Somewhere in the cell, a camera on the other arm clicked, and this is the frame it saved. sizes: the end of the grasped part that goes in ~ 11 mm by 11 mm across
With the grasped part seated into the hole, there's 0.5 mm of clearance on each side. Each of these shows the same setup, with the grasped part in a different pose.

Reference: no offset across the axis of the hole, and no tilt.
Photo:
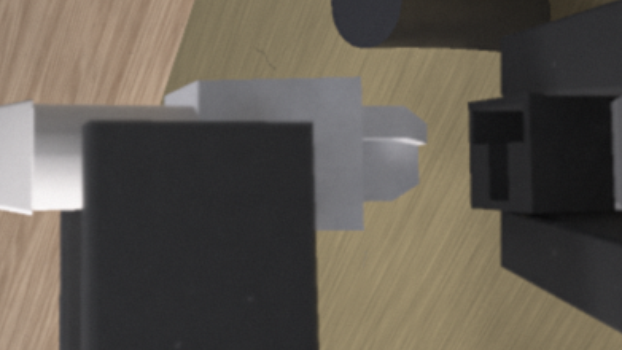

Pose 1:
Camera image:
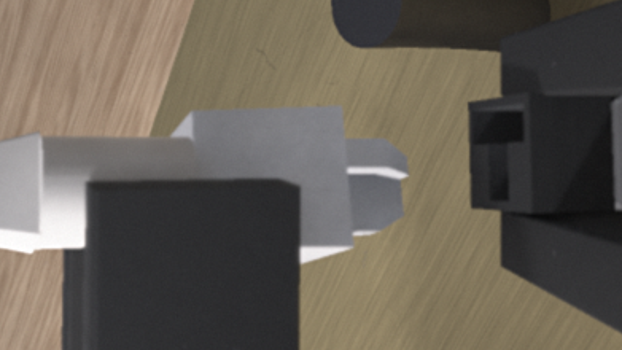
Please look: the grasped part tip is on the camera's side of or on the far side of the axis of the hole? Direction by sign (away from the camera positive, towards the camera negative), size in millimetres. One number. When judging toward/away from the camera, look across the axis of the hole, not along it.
7
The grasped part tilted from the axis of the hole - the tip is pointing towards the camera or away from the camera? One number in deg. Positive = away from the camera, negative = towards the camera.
1
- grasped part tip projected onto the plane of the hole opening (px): (472, 187)

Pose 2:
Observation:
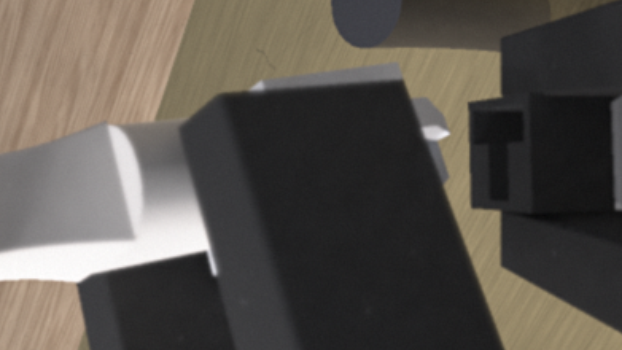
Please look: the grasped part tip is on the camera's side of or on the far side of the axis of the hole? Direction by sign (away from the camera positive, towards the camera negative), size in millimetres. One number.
0
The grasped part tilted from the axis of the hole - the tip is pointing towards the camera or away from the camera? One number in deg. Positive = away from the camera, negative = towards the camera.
17
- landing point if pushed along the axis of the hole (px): (497, 152)

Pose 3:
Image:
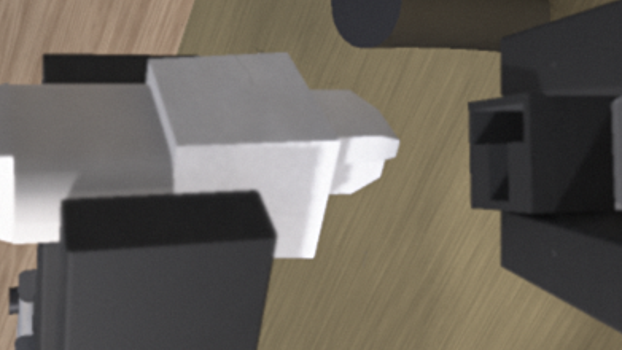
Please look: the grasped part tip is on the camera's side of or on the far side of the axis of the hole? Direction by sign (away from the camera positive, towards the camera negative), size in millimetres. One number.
5
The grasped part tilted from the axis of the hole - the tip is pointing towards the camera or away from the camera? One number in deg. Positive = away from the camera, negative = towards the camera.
1
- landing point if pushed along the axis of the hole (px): (476, 147)

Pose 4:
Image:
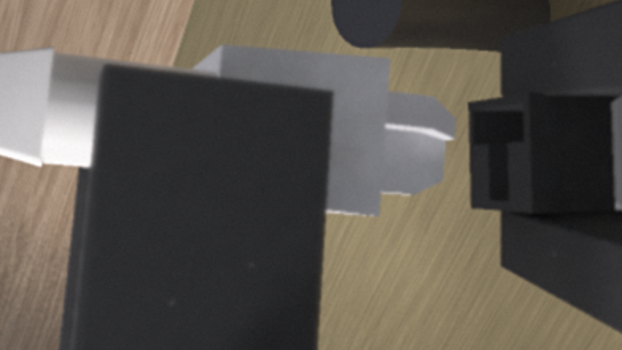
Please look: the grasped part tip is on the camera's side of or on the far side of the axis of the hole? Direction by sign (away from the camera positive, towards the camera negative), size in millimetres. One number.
-4
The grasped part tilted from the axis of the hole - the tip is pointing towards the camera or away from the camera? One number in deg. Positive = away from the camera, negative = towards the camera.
-3
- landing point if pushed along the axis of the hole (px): (517, 150)

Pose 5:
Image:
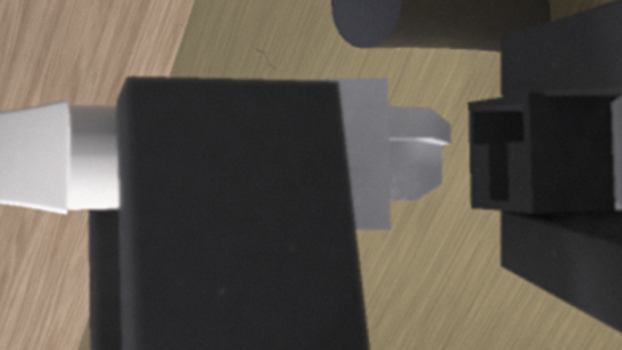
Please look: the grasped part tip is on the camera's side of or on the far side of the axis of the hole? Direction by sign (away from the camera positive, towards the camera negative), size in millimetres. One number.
0
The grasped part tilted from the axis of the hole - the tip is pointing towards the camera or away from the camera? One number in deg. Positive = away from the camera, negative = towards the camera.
0
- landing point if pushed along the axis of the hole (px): (497, 153)

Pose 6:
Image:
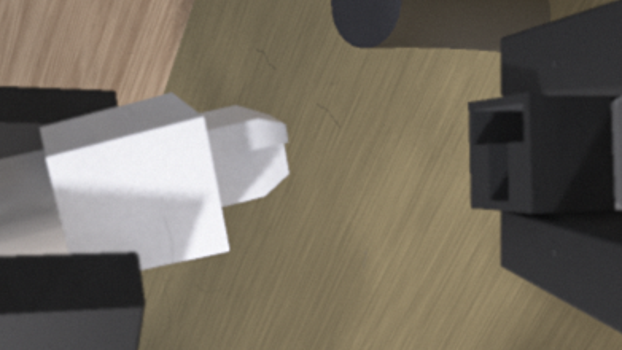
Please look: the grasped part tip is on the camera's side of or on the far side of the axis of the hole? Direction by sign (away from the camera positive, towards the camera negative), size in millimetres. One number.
13
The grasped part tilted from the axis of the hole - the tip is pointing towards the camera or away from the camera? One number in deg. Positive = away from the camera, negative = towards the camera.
-3
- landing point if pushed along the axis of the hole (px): (448, 145)

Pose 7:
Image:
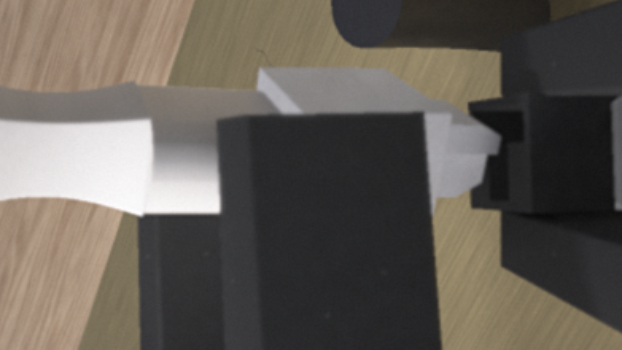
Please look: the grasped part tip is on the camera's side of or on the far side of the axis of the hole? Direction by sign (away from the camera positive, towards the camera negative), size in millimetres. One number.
3
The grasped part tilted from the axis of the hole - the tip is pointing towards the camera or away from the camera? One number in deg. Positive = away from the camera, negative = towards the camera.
-1
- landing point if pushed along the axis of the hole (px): (484, 153)
